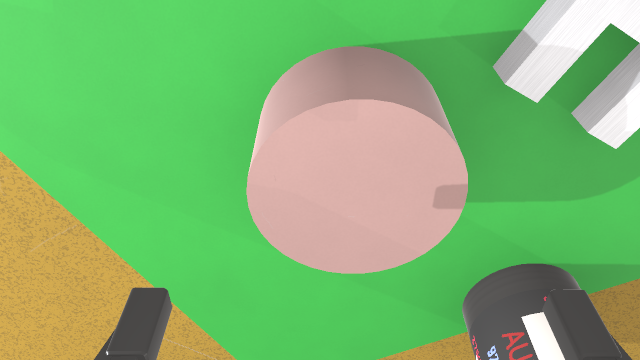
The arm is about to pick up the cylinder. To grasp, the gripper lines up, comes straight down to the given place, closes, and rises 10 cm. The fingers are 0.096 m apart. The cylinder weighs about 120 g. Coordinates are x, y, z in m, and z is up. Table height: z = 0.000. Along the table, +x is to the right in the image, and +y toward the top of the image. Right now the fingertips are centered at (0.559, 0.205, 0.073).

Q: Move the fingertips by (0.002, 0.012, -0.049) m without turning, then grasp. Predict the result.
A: It's held firmly, and lifts cleanly.

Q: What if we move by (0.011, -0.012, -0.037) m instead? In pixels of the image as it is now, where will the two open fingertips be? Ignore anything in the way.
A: (237, 233) and (526, 234)

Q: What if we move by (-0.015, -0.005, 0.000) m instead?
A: (118, 309) and (484, 311)

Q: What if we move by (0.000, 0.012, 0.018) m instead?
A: (138, 328) and (593, 331)

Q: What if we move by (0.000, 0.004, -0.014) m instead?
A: (180, 248) and (530, 250)
